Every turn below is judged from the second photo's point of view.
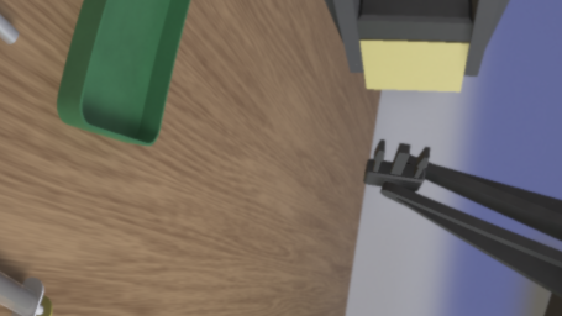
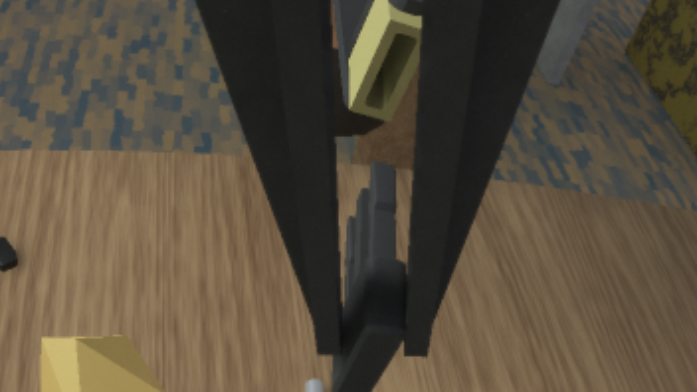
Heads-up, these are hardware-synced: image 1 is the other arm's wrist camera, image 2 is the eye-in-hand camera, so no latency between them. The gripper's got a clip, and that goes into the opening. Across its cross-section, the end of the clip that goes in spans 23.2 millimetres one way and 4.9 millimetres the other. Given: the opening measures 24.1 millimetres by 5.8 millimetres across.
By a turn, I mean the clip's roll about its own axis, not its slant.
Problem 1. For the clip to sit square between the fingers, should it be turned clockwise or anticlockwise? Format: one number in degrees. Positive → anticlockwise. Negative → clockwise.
16
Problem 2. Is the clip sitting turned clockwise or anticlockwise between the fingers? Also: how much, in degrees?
16 deg clockwise
